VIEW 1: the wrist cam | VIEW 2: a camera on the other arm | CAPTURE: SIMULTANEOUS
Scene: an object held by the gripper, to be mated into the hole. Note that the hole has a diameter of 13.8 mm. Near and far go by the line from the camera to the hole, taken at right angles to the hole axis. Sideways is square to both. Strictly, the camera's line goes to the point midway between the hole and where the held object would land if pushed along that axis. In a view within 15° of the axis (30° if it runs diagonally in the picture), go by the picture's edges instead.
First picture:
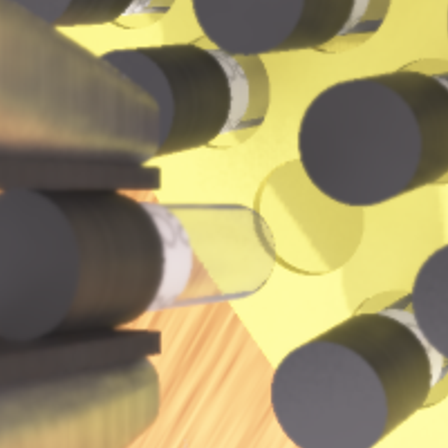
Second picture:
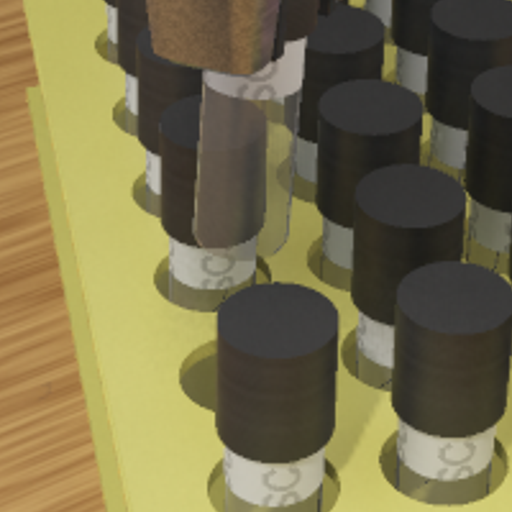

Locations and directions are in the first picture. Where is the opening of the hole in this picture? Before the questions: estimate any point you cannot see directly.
(306, 217)
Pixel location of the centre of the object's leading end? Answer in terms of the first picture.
(235, 251)
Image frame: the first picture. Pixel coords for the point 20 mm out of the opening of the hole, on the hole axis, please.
(229, 246)
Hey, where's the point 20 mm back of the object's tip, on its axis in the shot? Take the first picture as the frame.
(136, 257)
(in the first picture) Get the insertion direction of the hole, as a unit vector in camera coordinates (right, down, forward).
[0.57, -0.14, 0.81]
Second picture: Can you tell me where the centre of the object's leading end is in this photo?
(240, 240)
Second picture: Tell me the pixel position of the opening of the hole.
(241, 374)
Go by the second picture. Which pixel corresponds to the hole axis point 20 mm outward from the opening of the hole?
(243, 227)
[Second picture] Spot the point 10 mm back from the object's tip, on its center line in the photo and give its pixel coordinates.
(246, 155)
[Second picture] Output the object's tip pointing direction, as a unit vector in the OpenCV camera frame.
[-0.11, 0.93, 0.36]
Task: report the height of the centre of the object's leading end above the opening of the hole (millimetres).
19
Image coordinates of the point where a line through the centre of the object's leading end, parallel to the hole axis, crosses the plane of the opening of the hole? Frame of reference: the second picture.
(238, 378)
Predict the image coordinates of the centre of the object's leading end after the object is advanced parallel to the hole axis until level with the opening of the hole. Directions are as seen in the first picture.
(307, 223)
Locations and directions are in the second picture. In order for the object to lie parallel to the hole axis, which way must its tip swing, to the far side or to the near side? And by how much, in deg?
8° to the far side
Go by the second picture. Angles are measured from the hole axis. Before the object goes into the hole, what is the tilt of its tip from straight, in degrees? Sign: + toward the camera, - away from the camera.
+8°
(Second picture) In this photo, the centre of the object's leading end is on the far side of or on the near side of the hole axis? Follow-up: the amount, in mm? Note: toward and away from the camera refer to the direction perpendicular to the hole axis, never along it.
1 mm to the near side
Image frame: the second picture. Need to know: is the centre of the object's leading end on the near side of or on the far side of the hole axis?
Near side
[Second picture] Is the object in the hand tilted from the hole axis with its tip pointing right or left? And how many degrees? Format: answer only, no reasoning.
3° left
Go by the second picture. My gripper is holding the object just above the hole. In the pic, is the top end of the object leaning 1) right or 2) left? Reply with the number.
1
